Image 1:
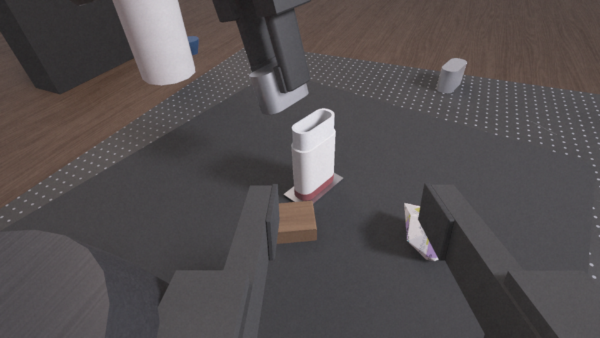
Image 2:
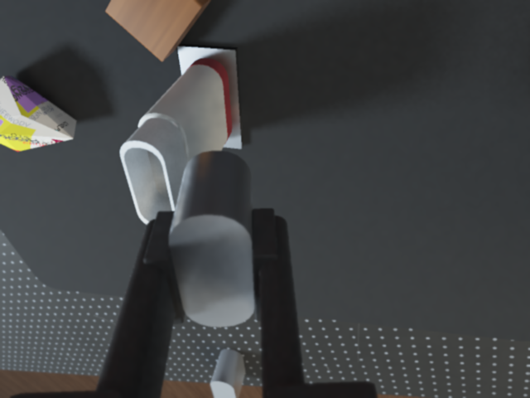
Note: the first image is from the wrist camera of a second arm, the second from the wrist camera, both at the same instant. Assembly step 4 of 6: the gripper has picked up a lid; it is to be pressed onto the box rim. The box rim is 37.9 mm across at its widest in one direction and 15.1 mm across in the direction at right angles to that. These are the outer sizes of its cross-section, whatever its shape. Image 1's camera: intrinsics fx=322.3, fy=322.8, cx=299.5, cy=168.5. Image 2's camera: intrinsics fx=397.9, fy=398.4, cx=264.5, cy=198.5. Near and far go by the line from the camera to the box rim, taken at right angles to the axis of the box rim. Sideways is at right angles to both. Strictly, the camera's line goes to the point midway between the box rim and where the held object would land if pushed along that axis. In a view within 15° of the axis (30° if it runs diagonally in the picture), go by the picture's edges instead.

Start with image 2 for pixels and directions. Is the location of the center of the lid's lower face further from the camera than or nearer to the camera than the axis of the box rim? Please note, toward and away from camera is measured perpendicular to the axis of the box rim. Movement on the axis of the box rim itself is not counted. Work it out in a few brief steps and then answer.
Image 2: leading end at (221, 208), box rim at (150, 189)
Image 1: leading end at (285, 102), box rim at (313, 120)
Let g be the gap along the axis, d the offset away from image 2's camera, and s the offset to the right in image 2
s ≈ 22.8 mm
In image 2 it looks -7.2 mm out along the axis: 0.74 g + 0.66 d - 0.07 s = -7.2
In image 1 it looks -21.1 mm across the axis (right is positive): 0.95 d - 0.31 s = -21.1
Solving: g = 5.6 mm, d = -14.8 mm
Answer: nearer
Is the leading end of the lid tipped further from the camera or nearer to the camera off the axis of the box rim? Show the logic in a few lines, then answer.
Leading end at (221, 208)
20 mm back along its center line: (217, 255)
If it were straight, that would be at (199, 255)
The difference has a component of 7.1 px nearer to the camera
At about 2.31 px/mm, that's 7.1 / 2.31 = 3.1 mm
Its back end leans asin(3.1 / 20) = 9° that way, so its leading end points further from the camera
Answer: further
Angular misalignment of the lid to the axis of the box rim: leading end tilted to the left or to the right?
left
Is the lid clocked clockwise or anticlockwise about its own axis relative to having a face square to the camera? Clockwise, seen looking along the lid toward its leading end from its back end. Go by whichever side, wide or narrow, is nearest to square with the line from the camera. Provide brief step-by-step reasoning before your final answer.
Across its leading end, its midline runs from (189, 209) to (252, 207)
Square to the camera, that would run from (189, 205) to (252, 211)
So it's rolled about 9° anticlockwise
Answer: anticlockwise
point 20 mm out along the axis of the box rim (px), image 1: (313, 95)
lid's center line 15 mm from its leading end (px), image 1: (280, 83)
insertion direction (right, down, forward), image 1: [0.04, 0.75, 0.66]
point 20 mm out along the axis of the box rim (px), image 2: (121, 230)
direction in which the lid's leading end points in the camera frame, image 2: [-0.03, -0.62, 0.79]
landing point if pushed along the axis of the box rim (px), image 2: (226, 197)
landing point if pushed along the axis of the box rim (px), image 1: (285, 108)
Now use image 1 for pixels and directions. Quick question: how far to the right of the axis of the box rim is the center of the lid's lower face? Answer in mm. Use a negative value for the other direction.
-20.2
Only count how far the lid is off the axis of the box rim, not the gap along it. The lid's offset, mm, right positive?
-20.2 mm
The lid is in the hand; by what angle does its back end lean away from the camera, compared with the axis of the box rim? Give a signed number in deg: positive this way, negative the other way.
9
